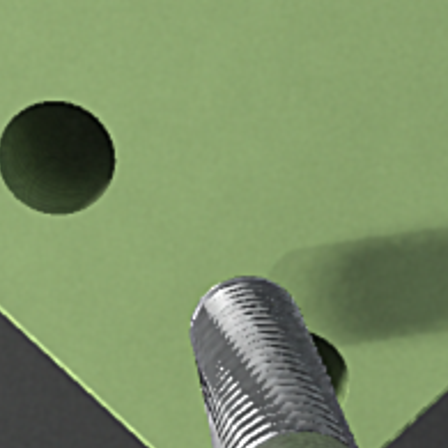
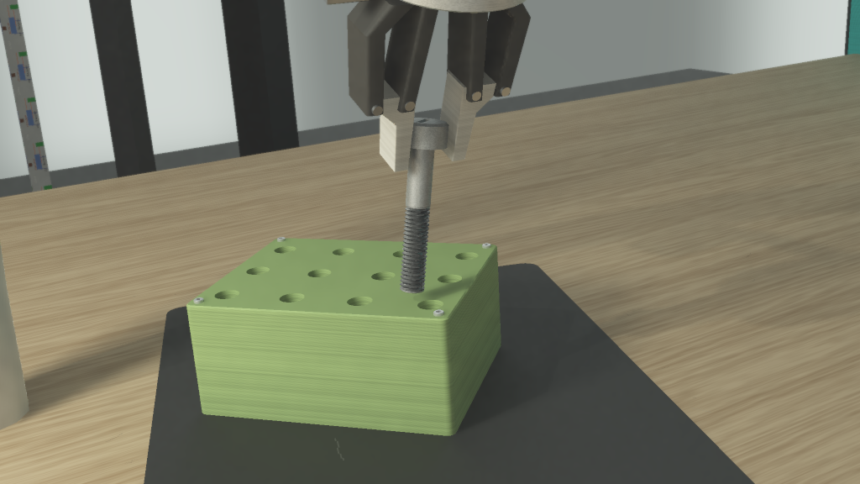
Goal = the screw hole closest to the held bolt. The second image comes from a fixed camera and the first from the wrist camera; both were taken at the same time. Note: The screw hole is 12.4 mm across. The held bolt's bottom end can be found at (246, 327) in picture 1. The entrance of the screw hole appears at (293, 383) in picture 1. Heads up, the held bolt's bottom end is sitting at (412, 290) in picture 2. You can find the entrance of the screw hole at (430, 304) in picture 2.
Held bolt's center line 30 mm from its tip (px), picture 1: (282, 444)
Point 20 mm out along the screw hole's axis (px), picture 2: (427, 264)
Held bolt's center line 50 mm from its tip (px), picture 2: (419, 186)
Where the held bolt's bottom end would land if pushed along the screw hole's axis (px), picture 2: (412, 301)
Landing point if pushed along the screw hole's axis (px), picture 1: (248, 309)
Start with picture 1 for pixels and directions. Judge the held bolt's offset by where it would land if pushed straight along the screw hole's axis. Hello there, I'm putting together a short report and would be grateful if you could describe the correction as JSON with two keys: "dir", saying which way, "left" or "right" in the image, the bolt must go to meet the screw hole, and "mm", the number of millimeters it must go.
{"dir": "right", "mm": 5.5}
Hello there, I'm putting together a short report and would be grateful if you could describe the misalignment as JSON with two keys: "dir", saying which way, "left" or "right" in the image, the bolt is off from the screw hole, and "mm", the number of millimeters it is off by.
{"dir": "left", "mm": 5.5}
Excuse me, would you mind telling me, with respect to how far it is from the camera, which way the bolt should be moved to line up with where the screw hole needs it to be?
Farther from the camera
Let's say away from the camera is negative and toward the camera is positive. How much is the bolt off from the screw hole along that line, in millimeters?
+8.1 mm
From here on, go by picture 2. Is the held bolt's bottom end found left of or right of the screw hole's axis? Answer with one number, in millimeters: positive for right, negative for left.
-8.2
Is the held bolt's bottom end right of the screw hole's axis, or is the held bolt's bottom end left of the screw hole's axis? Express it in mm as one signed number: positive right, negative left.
-8.2
